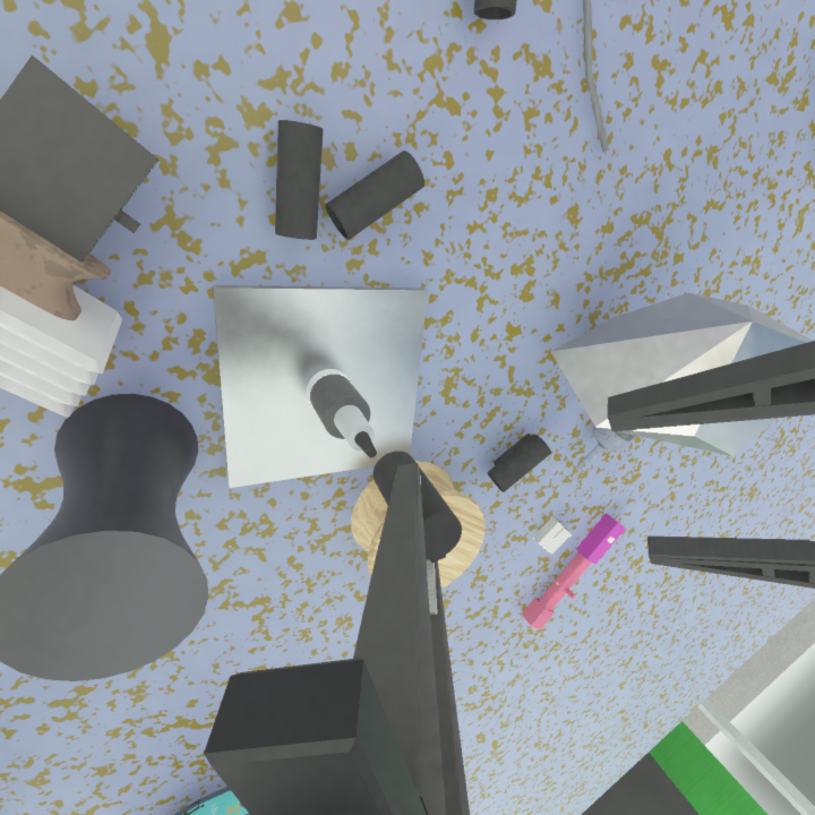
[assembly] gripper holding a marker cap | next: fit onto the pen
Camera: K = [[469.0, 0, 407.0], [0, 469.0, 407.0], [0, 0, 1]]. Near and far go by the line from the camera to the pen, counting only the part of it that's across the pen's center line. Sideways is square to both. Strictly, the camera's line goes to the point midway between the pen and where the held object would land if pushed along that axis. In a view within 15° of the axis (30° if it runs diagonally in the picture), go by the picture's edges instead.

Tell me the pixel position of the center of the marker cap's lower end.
x=394, y=470

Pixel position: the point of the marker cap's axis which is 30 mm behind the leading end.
x=435, y=535

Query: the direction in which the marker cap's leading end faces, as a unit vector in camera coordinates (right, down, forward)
[-0.34, -0.38, 0.86]

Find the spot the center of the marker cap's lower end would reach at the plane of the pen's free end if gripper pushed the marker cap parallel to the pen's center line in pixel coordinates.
x=383, y=455

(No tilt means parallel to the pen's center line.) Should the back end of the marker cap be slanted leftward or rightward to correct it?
It should be slanted rightward.

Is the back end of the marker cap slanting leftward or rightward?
It slants leftward.

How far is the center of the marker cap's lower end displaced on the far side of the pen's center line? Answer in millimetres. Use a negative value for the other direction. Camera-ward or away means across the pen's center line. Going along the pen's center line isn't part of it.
3

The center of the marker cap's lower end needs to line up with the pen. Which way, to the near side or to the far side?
near side

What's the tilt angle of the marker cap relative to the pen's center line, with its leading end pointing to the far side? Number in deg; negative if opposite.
4

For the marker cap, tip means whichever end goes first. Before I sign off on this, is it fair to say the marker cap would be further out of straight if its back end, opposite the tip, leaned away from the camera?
No
